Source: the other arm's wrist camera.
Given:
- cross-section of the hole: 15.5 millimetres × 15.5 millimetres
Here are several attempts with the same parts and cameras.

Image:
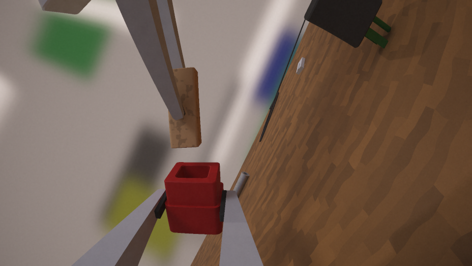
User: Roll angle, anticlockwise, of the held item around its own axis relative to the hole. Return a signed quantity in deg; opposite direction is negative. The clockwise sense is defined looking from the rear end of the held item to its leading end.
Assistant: 3

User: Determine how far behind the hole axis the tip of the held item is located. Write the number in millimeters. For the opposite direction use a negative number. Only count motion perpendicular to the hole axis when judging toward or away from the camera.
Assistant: 9.6

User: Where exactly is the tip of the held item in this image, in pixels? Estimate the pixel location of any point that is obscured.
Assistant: [186, 145]

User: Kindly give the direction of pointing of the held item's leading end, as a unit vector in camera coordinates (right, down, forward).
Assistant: [0.05, 0.99, 0.10]

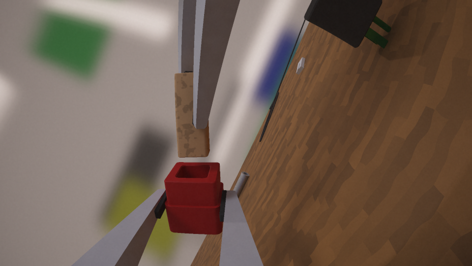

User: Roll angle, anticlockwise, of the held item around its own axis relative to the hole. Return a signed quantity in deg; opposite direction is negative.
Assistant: 3

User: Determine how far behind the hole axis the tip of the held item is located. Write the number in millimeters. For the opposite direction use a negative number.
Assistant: 2.7

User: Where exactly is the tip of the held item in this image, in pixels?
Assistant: [194, 154]

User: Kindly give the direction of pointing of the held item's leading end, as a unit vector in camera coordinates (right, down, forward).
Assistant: [0.03, 0.99, 0.13]

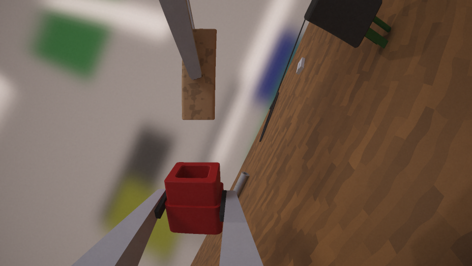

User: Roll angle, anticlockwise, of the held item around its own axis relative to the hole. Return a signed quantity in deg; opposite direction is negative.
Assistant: 6

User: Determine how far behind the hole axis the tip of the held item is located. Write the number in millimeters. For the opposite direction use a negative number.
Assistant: -1.0

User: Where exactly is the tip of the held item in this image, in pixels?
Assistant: [199, 117]

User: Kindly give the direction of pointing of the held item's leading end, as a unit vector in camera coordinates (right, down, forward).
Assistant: [-0.03, 0.97, 0.24]

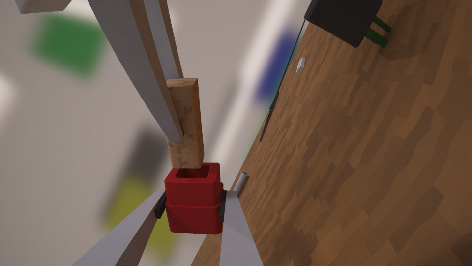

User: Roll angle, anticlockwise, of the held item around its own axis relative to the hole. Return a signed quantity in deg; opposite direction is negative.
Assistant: 1

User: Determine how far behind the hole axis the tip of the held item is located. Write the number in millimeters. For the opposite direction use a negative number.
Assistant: 1.2

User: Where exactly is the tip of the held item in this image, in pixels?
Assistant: [188, 160]

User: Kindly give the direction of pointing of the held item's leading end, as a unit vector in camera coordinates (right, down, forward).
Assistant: [0.02, 0.89, 0.45]

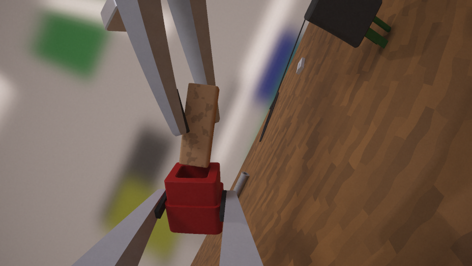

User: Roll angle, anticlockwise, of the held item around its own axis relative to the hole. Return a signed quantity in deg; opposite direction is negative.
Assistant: 1

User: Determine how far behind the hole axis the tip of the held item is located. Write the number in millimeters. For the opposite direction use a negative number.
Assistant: 4.5

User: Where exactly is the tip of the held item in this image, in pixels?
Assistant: [195, 162]

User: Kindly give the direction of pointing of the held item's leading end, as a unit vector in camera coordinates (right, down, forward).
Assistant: [-0.14, 0.99, 0.09]

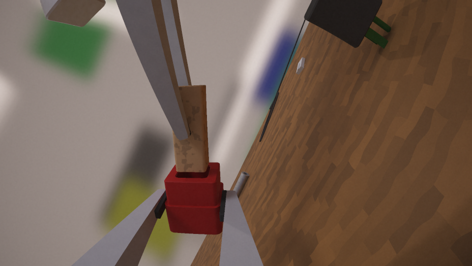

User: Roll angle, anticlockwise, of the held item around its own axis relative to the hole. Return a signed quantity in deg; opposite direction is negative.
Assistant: 0

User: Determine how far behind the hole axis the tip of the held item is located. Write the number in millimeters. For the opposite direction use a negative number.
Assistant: 0.0

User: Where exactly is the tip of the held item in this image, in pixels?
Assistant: [193, 166]

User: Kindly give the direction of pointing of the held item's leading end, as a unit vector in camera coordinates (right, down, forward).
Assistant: [0.01, 0.97, 0.24]

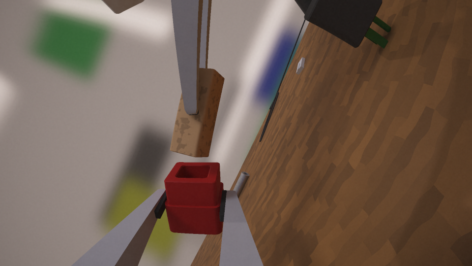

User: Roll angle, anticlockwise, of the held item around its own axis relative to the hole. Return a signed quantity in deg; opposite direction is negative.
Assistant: -18

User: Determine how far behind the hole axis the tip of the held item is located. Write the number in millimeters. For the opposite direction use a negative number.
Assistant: -3.8

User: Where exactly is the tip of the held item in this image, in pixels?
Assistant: [189, 153]

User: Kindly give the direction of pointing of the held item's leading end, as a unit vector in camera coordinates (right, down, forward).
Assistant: [-0.20, 0.98, -0.03]

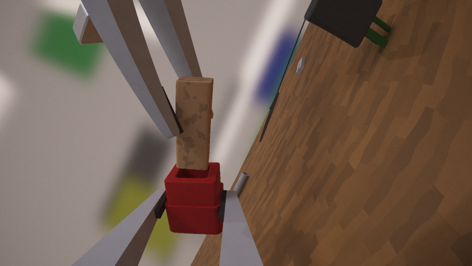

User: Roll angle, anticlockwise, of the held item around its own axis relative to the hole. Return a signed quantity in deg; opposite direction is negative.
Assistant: 3

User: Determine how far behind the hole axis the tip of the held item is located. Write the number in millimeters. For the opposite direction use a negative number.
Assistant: -2.5

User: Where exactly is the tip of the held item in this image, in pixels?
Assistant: [193, 161]

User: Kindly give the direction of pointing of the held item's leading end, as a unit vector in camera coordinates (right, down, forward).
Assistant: [-0.09, 0.93, 0.36]
